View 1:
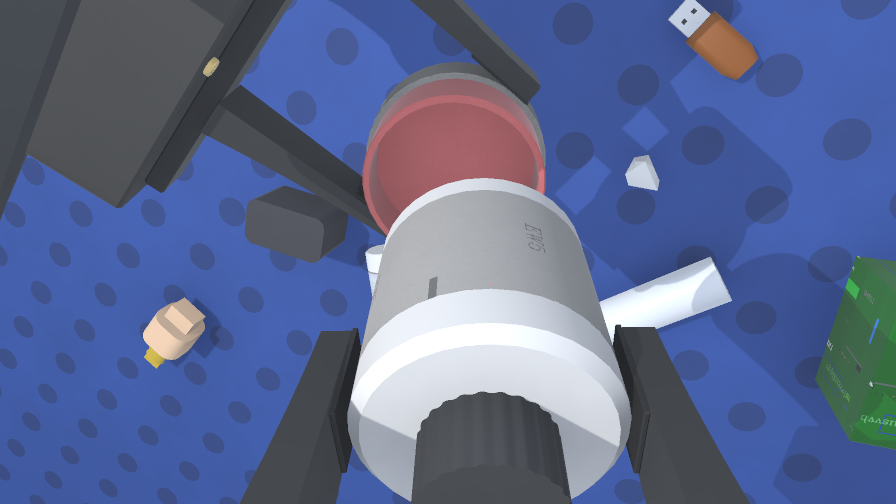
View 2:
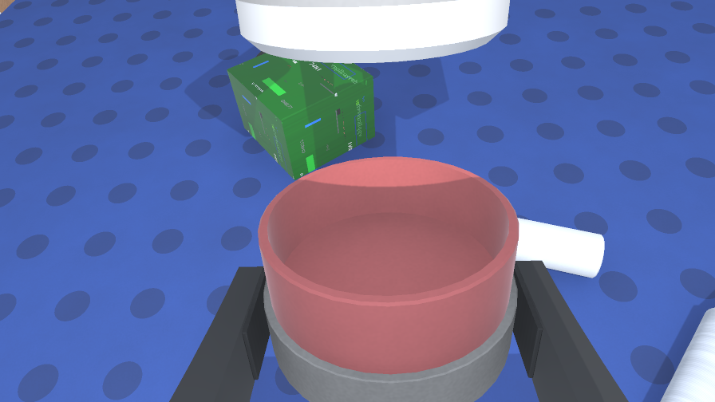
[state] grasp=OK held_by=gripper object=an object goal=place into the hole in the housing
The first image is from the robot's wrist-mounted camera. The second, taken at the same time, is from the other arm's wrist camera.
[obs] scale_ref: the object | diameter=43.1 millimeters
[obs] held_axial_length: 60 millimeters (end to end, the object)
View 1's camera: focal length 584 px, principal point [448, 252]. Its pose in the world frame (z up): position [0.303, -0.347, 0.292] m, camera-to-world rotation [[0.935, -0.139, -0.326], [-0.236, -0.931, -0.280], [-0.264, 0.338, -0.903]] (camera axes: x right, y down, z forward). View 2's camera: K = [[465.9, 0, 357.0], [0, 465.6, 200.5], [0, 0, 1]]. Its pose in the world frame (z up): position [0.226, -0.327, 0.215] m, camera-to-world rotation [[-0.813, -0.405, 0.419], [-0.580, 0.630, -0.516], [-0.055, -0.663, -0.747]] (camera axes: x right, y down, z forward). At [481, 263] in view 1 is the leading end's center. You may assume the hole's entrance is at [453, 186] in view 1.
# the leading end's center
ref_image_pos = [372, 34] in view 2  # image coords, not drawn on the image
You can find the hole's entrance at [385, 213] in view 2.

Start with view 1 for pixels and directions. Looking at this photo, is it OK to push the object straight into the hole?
Not yet. Tilt the object's back end 2 deg closer to the camera, pivoting on its leading end. Move the object 7.2 mm left and 4.2 mm closer to the camera. Then guide it straight in.
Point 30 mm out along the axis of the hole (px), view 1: [448, 244]
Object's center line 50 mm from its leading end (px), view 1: [488, 453]
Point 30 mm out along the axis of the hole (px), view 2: [381, 50]
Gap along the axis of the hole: 30.6 mm
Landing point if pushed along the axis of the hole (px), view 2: [378, 190]
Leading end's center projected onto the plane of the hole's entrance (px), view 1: [480, 201]
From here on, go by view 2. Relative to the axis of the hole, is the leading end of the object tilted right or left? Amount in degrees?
Left, 1 deg
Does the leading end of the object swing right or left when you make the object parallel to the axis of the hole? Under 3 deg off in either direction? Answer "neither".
neither
